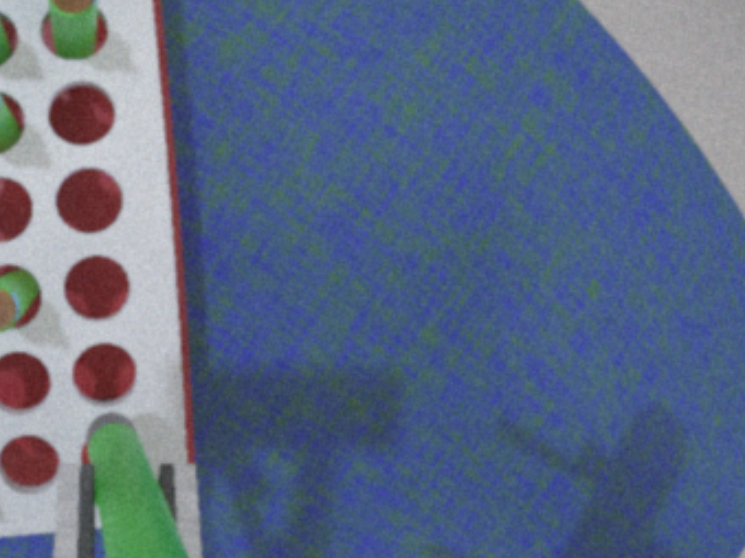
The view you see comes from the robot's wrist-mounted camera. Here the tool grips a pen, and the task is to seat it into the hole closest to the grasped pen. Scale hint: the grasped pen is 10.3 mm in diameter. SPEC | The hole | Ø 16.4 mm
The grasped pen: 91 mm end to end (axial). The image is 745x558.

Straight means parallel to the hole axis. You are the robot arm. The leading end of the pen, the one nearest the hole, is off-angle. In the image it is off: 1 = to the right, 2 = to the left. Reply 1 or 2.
2
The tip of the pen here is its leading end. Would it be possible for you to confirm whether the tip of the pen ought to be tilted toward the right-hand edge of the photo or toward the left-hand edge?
It ought to be tilted toward the right-hand edge.
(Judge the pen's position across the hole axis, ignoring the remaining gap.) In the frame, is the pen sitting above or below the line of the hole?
Below
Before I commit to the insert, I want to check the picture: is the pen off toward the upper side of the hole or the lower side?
It's off toward the lower side in the picture.
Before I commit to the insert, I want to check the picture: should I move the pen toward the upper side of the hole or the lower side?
Move it toward the upper side in the picture.
